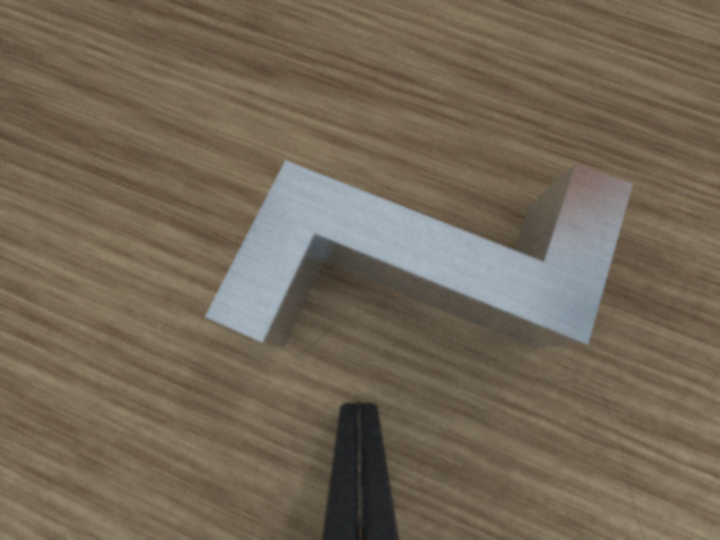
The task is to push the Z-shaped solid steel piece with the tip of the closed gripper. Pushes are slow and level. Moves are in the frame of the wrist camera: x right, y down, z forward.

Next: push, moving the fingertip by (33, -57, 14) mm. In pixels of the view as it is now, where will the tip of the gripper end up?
(457, 224)

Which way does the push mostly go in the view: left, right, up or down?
up

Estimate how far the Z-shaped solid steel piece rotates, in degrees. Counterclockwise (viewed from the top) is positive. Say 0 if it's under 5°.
22

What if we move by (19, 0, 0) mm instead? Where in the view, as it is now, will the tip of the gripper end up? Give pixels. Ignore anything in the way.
(420, 408)

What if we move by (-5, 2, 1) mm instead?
(342, 412)

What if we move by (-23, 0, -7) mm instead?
(279, 416)
